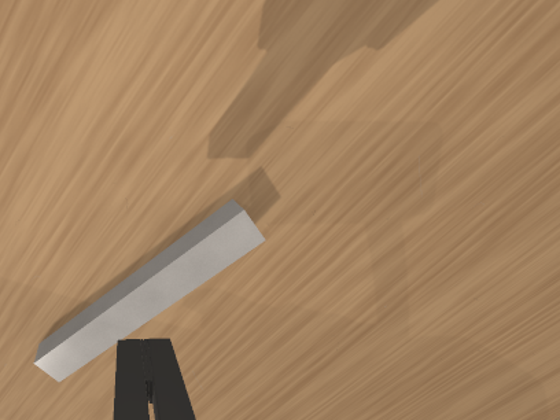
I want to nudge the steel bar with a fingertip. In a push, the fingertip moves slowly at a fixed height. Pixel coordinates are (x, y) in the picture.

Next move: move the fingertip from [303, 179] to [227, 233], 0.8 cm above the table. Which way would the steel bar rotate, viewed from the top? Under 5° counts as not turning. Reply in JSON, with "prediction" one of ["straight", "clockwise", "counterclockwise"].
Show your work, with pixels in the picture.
In the picture, it goes mostly left.
The center of mass is at [138, 298].
The push's line passes through the center of mass.
Pushing left, through the center of mass, slides it with almost no turn.
Answer: {"prediction": "straight"}
